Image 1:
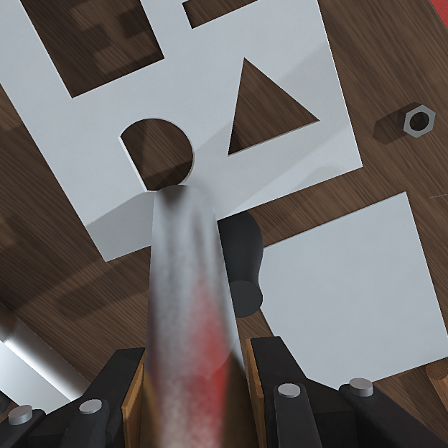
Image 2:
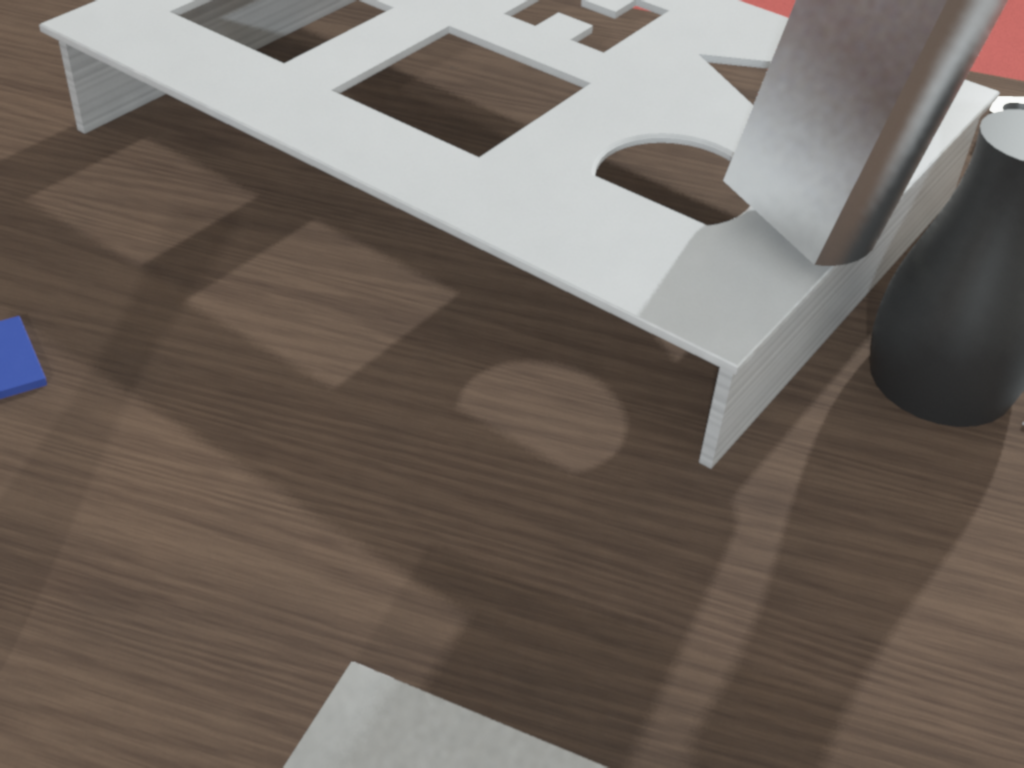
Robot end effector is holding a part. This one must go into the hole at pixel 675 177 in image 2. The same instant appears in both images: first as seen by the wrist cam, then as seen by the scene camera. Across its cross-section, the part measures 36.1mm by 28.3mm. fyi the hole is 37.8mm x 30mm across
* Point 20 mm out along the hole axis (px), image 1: [149, 171]
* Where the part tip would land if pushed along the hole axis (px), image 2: [795, 229]
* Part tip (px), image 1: [179, 215]
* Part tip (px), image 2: [800, 209]
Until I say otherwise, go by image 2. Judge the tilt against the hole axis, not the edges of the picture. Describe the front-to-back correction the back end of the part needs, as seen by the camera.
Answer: Leaning away from the camera
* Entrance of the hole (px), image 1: [154, 157]
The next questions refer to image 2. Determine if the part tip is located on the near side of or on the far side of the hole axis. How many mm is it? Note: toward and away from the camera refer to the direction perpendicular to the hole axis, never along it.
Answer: Near side, 12.3 mm
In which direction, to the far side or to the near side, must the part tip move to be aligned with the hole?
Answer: Far side
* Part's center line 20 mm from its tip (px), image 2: [834, 136]
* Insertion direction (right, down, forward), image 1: [-0.02, -0.35, 0.94]
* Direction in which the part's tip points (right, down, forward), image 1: [-0.09, -0.48, 0.87]
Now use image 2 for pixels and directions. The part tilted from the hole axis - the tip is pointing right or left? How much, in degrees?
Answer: Left, 9.0°
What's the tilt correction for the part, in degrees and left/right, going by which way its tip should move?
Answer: 9.0° right
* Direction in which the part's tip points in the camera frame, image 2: [-0.19, 0.66, 0.73]
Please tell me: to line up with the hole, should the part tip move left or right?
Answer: Left
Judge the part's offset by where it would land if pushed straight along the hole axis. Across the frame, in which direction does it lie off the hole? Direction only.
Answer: right
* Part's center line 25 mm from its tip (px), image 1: [180, 248]
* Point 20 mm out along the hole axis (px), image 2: [688, 101]
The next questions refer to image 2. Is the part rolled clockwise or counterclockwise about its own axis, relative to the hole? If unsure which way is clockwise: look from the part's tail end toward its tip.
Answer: Clockwise
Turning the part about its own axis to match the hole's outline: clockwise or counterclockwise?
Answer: Counterclockwise
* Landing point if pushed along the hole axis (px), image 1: [179, 210]
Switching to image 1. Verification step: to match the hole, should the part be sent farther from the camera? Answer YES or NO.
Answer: NO
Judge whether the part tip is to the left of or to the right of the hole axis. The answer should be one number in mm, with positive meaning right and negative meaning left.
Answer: +17.8
